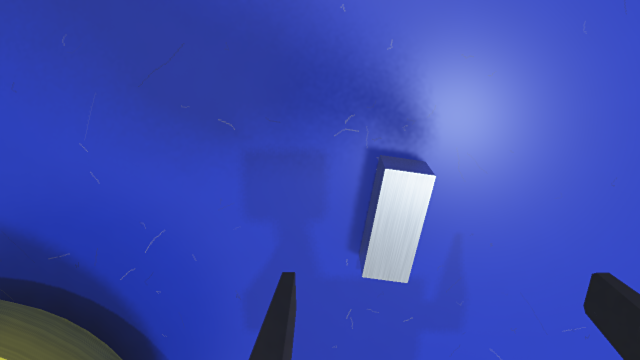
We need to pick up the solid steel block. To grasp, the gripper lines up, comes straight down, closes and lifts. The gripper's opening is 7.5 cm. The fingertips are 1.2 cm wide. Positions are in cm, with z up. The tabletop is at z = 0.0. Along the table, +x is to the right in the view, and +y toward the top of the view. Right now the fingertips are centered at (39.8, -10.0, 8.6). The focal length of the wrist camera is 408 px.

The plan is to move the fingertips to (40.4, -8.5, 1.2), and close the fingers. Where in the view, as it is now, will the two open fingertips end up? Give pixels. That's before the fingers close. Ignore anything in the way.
(323, 150) and (505, 150)

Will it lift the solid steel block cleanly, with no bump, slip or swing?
No
